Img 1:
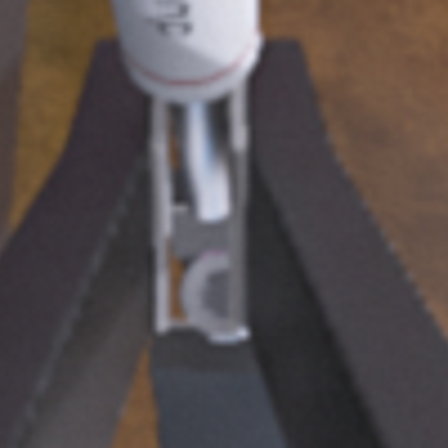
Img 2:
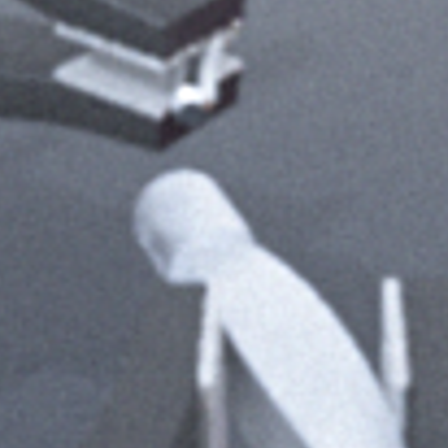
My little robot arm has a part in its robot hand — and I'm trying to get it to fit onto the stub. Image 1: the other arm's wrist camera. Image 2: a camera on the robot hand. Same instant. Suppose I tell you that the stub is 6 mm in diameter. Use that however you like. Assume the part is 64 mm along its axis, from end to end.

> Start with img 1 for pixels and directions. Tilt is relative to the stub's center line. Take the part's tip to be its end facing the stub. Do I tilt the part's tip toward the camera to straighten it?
No.

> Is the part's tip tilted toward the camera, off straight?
Yes.

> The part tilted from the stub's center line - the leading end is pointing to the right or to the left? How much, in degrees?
4° left
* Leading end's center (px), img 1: x=223, y=294
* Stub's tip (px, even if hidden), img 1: x=209, y=199
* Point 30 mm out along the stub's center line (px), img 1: x=221, y=289
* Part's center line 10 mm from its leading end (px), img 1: x=228, y=293
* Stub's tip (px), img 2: x=192, y=110
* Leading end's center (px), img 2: x=177, y=213
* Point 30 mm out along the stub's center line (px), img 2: x=178, y=208
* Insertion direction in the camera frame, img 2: [0.00, -0.50, 0.87]
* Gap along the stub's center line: 31.8 mm
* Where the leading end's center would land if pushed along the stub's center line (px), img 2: x=192, y=109
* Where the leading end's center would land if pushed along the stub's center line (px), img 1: x=211, y=199

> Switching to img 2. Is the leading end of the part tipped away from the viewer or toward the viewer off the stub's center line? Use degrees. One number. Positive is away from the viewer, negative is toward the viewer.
3

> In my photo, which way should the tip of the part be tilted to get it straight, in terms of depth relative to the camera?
Toward the camera
